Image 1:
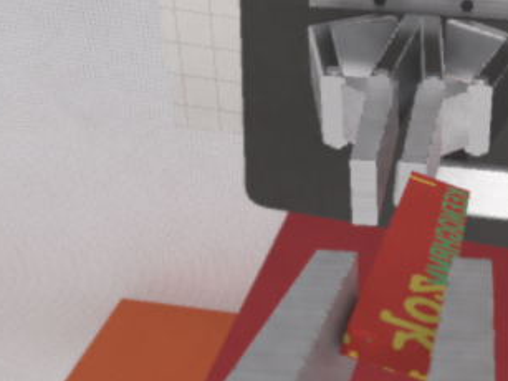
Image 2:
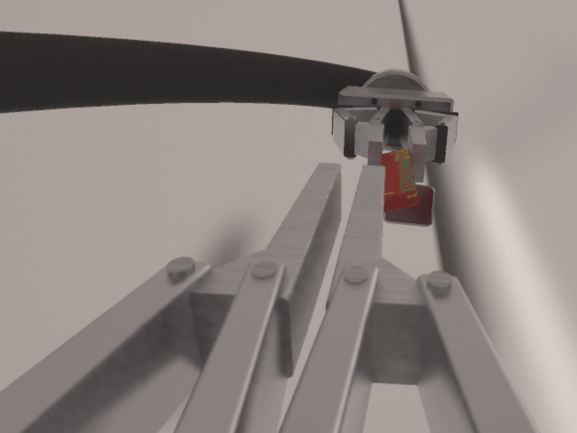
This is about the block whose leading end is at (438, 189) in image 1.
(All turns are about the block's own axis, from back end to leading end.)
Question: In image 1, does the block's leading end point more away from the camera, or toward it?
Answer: away
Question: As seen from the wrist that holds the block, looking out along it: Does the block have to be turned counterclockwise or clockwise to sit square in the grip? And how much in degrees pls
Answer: counterclockwise, 17°
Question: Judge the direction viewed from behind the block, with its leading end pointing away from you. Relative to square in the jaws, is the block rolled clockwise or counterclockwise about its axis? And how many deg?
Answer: clockwise, 17°
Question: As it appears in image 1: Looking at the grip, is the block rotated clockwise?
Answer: yes
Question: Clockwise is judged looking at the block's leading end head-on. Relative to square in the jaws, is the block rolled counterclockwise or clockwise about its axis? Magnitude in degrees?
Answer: counterclockwise, 17°
